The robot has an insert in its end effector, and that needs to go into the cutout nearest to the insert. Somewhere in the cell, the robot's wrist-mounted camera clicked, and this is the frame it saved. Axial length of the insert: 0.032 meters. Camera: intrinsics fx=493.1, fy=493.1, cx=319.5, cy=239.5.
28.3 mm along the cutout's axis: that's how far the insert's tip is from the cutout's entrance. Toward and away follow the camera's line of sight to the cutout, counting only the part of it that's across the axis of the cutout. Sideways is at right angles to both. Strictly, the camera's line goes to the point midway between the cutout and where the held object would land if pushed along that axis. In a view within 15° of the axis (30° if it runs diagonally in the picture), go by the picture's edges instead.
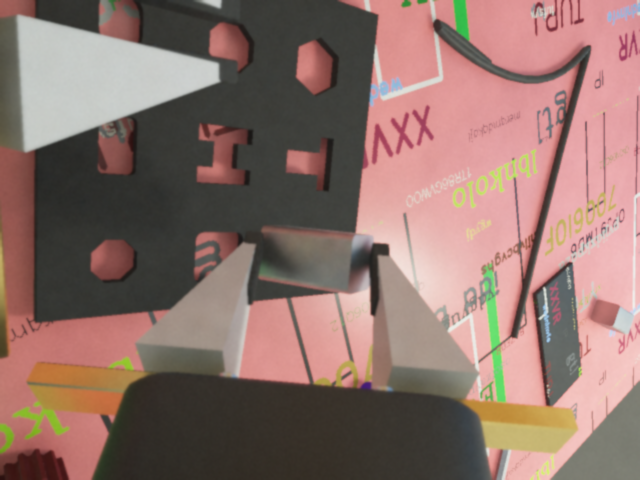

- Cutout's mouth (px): x=219, y=257
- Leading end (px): x=274, y=251
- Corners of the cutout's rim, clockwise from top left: x=196, y=232, x=243, y=232, x=240, y=280, x=193, y=283
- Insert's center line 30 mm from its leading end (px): x=355, y=262
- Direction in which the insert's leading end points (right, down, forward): [-0.89, -0.11, 0.45]
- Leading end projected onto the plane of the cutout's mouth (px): x=237, y=237
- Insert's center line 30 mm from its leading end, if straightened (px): x=326, y=271
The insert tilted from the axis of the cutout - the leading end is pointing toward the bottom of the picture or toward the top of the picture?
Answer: Down
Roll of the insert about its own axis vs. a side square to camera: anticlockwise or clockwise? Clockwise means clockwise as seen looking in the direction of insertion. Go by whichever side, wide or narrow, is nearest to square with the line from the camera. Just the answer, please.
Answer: Anticlockwise
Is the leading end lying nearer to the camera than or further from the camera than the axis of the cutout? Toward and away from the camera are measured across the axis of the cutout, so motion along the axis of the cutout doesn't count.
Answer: Further
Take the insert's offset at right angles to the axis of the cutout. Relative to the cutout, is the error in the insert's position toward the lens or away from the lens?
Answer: Away from the lens
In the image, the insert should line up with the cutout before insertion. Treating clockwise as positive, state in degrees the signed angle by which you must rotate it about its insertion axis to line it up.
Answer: -4.3°
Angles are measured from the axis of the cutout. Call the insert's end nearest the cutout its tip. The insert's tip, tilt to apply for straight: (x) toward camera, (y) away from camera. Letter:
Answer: y
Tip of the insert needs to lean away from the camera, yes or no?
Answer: Yes
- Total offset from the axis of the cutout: 10.3 mm
